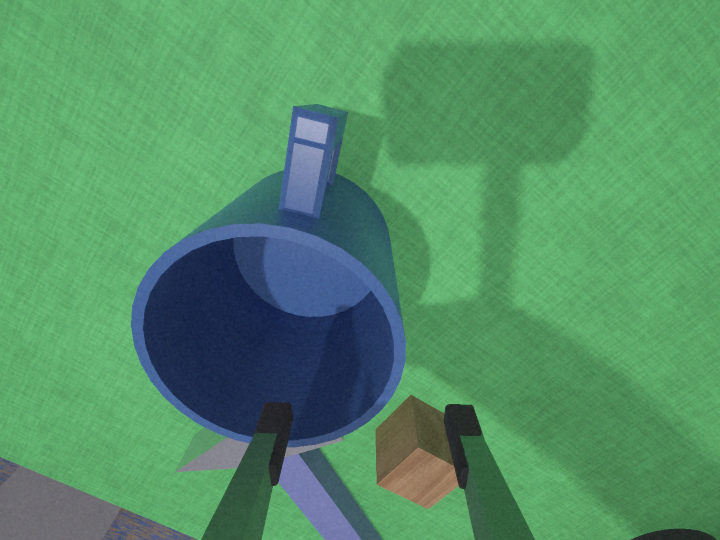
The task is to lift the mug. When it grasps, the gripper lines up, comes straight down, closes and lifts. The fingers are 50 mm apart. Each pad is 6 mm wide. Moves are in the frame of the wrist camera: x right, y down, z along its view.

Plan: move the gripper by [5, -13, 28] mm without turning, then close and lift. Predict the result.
It's held firmly, and lifts cleanly.

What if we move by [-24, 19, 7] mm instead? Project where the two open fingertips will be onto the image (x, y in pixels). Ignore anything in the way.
[228, 456] and [370, 458]

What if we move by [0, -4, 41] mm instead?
[309, 367] and [422, 368]

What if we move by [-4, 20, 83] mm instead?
[313, 389] and [402, 390]

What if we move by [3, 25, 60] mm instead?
[322, 413] and [423, 414]
